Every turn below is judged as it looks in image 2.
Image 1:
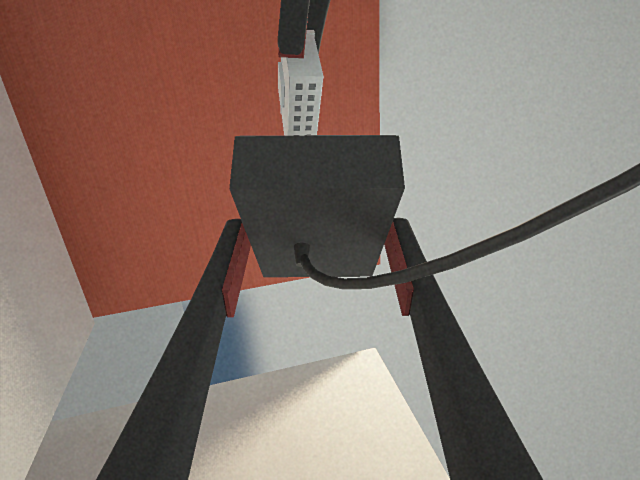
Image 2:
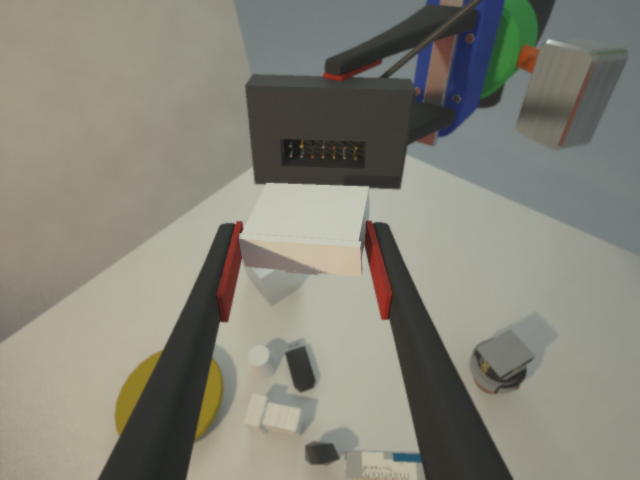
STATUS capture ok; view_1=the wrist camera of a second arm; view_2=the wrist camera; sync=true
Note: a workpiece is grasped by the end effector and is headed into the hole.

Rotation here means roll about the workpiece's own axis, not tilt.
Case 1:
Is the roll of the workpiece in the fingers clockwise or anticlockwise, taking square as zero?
anticlockwise
